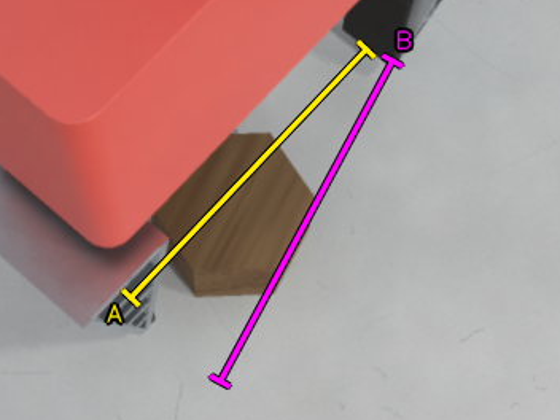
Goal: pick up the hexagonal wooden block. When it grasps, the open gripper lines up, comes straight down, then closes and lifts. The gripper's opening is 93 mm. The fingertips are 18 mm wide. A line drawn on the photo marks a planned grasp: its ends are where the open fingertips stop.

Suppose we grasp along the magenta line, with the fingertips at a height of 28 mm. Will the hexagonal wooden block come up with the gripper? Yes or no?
No
